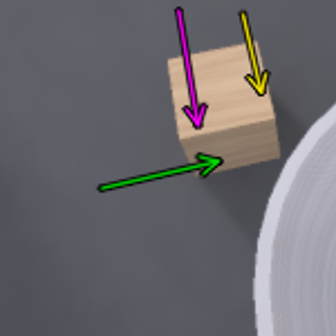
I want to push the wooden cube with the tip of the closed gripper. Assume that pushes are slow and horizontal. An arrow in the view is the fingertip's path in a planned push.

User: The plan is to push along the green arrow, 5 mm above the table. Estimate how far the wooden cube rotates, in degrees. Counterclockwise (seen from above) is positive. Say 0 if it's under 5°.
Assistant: 60
